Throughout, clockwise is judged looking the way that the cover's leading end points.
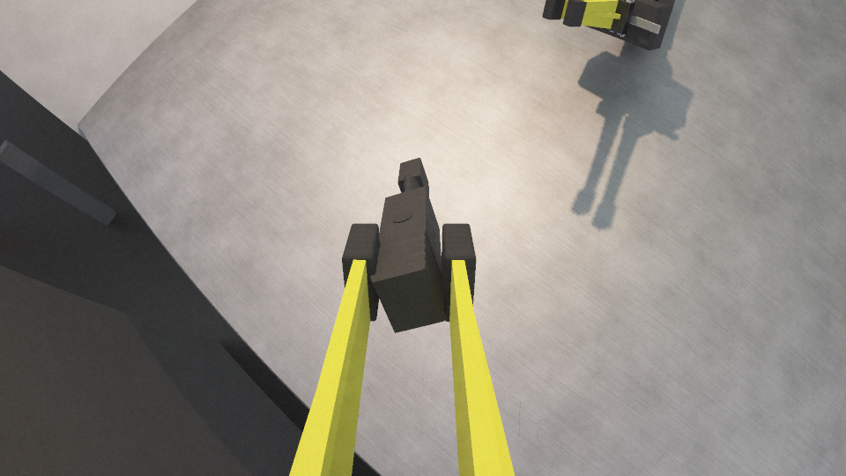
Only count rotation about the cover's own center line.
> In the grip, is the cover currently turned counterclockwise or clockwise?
Counterclockwise
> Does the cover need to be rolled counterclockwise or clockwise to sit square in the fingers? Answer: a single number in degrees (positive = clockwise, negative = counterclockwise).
17.4
